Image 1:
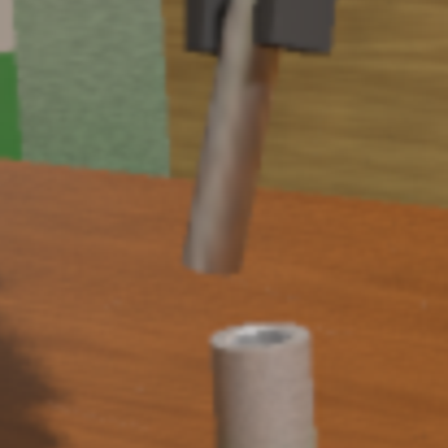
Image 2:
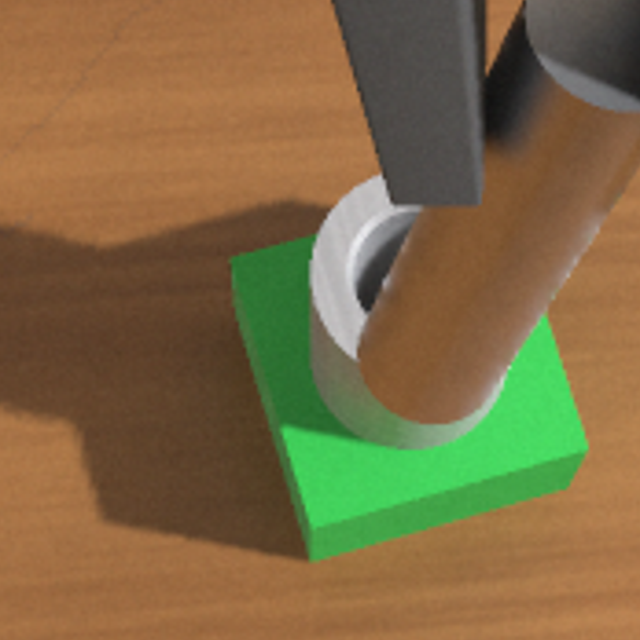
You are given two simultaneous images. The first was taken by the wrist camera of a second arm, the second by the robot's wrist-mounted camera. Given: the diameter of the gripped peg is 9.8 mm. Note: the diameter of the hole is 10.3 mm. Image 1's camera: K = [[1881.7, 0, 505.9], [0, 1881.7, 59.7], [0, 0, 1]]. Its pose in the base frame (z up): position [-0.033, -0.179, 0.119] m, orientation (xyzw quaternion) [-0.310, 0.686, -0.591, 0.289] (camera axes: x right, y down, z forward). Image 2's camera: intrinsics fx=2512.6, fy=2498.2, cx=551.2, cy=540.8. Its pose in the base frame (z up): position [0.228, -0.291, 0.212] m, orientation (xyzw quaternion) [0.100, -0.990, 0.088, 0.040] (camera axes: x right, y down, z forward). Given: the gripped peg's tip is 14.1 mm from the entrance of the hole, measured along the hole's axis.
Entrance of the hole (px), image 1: [260, 336]
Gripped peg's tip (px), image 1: [211, 266]
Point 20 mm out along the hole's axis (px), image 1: [254, 219]
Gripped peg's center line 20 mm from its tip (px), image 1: [232, 147]
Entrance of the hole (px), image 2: [423, 274]
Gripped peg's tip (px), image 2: [428, 357]
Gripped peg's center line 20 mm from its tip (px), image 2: [499, 234]
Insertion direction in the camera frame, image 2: [-0.10, 0.17, 0.98]
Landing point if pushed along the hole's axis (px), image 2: [419, 403]
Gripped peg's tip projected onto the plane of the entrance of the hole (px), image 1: [215, 350]
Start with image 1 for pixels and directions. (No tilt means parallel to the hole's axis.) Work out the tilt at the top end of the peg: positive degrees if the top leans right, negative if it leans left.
+13°
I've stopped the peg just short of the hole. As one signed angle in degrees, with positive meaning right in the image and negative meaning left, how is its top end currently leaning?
13°
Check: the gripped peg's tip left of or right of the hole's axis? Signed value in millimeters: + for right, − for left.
-7.4
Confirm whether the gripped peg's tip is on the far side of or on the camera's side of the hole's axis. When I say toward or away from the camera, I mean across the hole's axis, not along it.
Camera's side
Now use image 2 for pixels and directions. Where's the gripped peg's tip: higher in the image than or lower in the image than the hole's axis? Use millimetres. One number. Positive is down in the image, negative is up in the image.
+9.8
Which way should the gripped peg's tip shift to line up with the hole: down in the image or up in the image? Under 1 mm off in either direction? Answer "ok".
Up
